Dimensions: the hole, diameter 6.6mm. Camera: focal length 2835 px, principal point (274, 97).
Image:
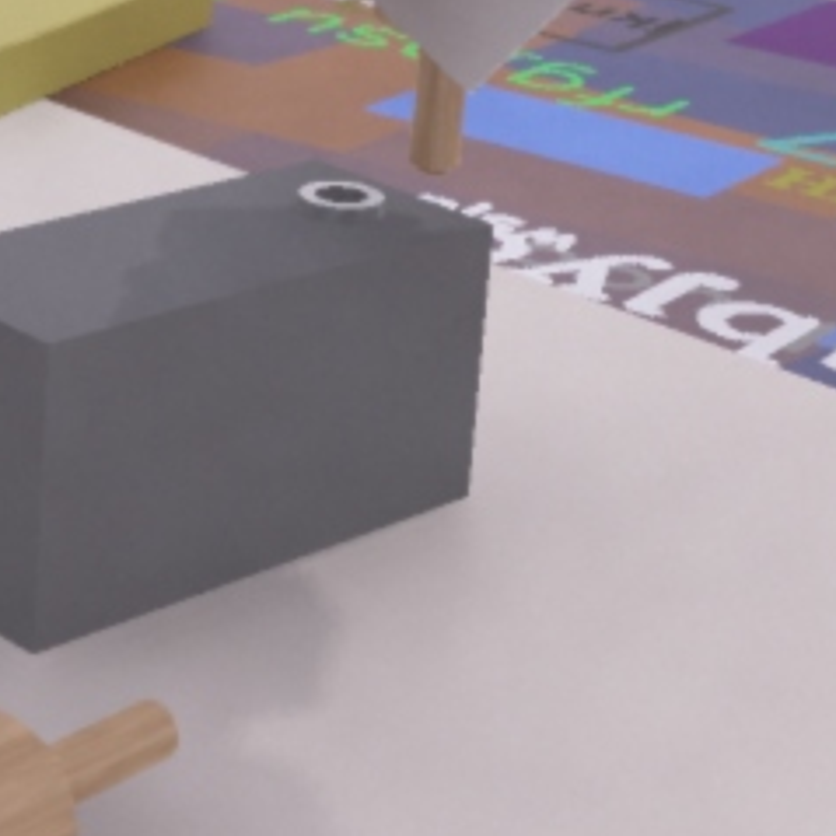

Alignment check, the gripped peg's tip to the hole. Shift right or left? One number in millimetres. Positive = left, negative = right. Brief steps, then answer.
Lower end at (433, 167), hole at (341, 194)
Gap along the axis ≈ 3.5 mm
Pushed straight in, it lands at (431, 194)
Its miss has a component of 89.5 px right
Scale that way ≈ 8.29 px/mm
Offset = 89.5 / 8.29 = 10.8 mm
=> 10.8
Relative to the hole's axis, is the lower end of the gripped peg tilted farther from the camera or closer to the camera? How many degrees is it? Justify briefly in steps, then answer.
Lower end at (433, 167)
10 mm back along its center line: (440, 93)
If it were straight, that would be at (440, 87)
The difference has a component of 4.1 px closer to the camera
At about 2.26 px/mm, that's 4.1 / 2.26 = 1.8 mm
Its back end leans asin(1.8 / 10) = 10° that way, so its lower end points farther from the camera
=> farther, 10 degrees
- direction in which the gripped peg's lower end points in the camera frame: [-0.05, 0.89, 0.44]
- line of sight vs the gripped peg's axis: 62 degrees
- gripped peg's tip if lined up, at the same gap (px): (343, 167)
